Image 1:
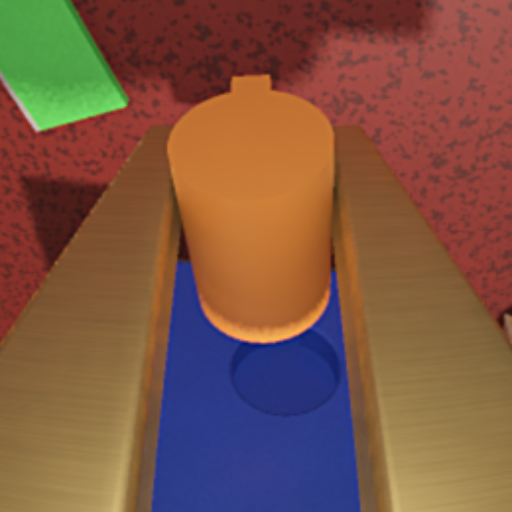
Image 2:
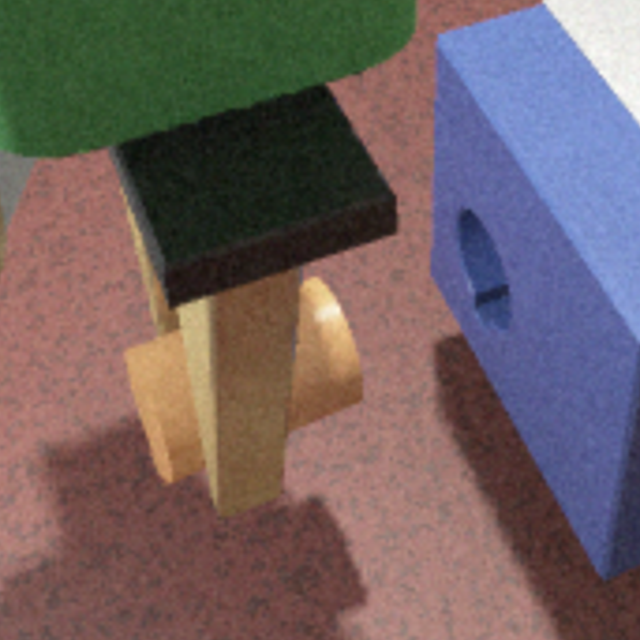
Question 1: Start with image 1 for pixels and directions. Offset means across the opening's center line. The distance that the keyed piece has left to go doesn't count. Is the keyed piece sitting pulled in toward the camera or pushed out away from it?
Pulled in toward the camera, 1.1 mm.
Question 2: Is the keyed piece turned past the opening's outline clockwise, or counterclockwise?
counterclockwise
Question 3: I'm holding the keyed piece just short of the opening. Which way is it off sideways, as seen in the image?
Left.
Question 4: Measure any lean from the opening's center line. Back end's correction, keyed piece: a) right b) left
a
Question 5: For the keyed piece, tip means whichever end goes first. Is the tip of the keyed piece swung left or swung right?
It's swung right.
